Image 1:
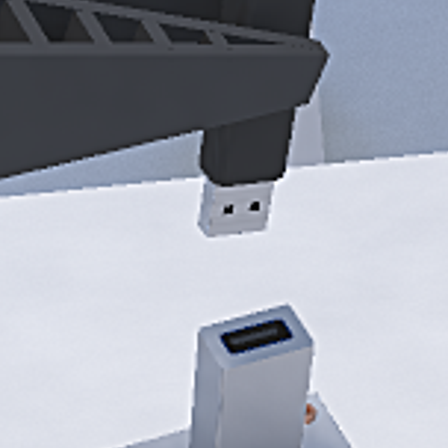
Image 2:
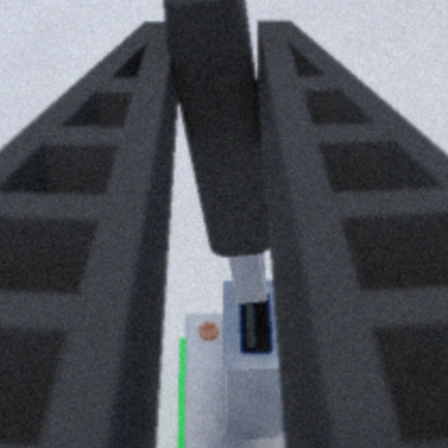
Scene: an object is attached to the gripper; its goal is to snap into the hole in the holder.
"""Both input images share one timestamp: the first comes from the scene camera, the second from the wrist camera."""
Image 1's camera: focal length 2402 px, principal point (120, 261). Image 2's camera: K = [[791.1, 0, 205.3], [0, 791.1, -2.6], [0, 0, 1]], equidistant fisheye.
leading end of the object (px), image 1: (231, 228)
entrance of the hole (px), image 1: (256, 336)
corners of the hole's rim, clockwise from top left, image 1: (220, 335), (280, 319), (292, 337), (231, 354)
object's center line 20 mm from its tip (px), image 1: (247, 132)
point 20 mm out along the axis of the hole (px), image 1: (264, 258)
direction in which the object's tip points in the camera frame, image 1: [-0.11, 0.84, 0.54]
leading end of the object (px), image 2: (251, 273)
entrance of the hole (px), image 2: (255, 323)
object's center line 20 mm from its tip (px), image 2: (235, 180)
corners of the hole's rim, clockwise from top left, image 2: (240, 295), (267, 294), (271, 352), (242, 353)
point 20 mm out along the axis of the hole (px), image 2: (259, 266)
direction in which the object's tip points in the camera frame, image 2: [0.15, 0.86, 0.49]
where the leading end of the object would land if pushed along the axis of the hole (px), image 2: (246, 353)
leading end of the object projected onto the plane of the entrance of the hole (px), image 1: (221, 338)

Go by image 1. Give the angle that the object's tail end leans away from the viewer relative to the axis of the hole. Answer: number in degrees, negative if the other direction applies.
10

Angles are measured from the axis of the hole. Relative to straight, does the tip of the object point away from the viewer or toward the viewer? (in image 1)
toward

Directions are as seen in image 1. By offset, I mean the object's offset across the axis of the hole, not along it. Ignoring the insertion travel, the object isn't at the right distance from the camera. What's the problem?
It's too close to the camera.

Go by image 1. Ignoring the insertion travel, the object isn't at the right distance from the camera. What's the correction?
Move it farther from the camera.

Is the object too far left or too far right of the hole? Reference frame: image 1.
left

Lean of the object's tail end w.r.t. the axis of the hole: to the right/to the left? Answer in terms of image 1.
right

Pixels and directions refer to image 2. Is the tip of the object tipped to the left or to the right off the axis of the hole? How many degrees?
8° right

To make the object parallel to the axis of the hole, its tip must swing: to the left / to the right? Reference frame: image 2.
left
